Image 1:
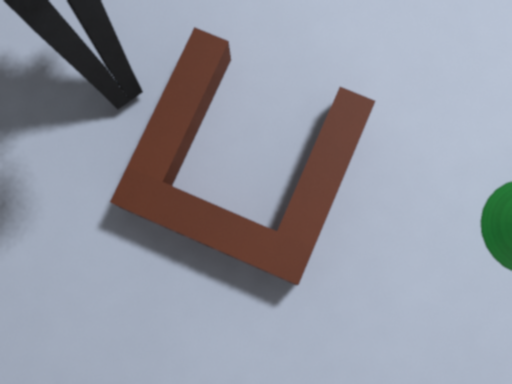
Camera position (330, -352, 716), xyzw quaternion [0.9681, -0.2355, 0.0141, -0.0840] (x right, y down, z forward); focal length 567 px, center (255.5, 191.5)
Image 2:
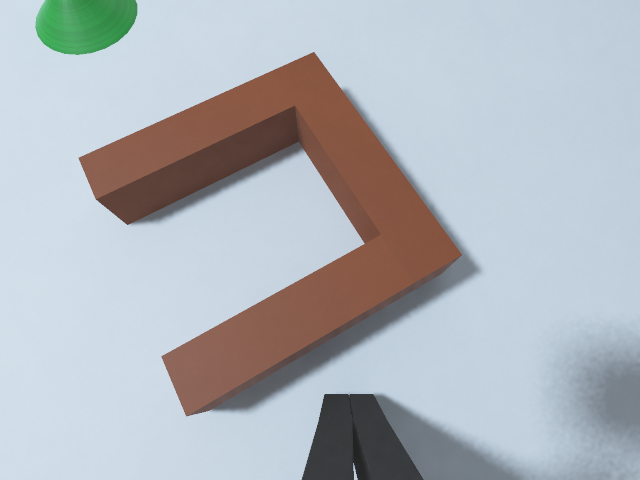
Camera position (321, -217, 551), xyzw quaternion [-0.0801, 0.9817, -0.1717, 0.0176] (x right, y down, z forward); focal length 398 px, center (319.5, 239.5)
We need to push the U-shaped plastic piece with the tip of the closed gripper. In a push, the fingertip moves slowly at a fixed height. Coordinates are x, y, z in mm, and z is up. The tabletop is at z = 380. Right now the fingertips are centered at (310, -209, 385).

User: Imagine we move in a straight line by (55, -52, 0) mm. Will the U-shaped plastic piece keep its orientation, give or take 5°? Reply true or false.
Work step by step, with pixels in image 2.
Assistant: The push goes from (349, 412) to (239, 262).
In image 2, it goes mostly up.
The center of mass is at (287, 206). Projected to the push's height, it's at (289, 214).
The push's line passes left of the center of mass.
Pushing up, left of the center of mass, turns it clockwise.
Answer: false
